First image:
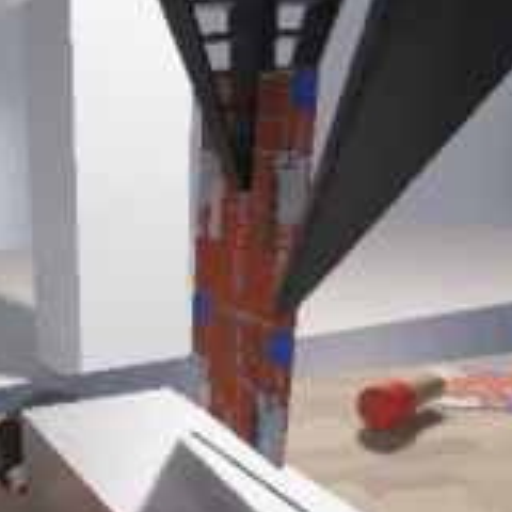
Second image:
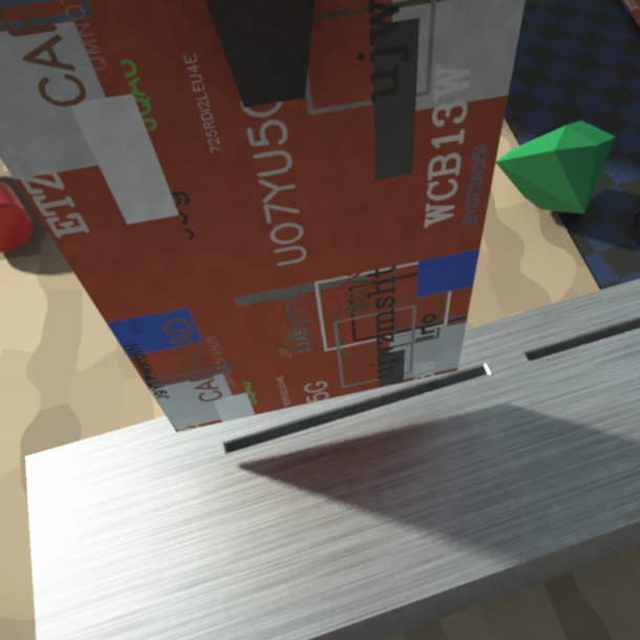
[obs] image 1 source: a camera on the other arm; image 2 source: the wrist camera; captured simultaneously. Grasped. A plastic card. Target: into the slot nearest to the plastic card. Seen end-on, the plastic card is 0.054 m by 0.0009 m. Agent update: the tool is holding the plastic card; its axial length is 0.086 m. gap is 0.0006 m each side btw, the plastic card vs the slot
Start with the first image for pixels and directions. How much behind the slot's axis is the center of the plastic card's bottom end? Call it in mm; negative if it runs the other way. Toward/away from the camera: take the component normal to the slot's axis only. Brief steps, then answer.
The first image: lower end at [229, 431], slot at [243, 469]
The second image: lower end at [320, 399], slot at [360, 406]
Let g be the gap along the axis, d the offset away from the first image's camera, and s the offset to the right in the first image
s ≈ -3.8 mm
In the first image it looks 9.3 mm out along the axis: 0.91 g + 0.4 d = 9.3
In the second image it looks -7.5 mm across the axis (right is positive): -0.96 d + 0.27 s = -7.5
Solving: g = 7.3 mm, d = 6.7 mm
So: 6.7
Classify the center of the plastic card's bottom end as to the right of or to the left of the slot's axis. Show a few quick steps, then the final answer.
Lower end at [229, 431], slot at [243, 469]
Gap along the axis ≈ 7.2 mm
Pushed straight in, it lands at [228, 457]
Its miss has a component of 15.2 px to the left
Scale that way ≈ 4.0 px/mm
Offset = 15.2 / 4.0 = 3.8 mm
So: Left
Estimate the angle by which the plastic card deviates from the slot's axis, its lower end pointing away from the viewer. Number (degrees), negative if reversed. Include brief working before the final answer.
If it were straight, the plastic card would be seen about 69° from end-on
It's seen about 70° from end-on
Its upper end leans 70 - 69 = 1° away from the viewer, so its lower end points toward the viewer
So: -1
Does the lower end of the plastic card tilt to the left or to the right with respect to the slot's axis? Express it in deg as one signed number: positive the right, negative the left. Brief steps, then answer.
Lower end at [229, 431]
50 mm back along its center line: [243, 234]
If it were straight, that would be at [235, 235]
The difference has a component of 7.9 px to the right
At about 4.28 px/mm, that's 7.9 / 4.28 = 1.8 mm
Its upper end leans asin(1.8 / 50) = 2° that way, so its lower end points to the left
So: -2
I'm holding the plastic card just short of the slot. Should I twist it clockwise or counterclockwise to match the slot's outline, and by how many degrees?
Counterclockwise, 5 degrees.
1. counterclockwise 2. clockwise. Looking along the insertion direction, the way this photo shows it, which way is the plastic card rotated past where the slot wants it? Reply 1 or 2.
2
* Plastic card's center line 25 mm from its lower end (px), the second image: [304, 313]
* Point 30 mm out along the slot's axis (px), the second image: [355, 315]
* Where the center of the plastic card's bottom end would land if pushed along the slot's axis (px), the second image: [323, 416]
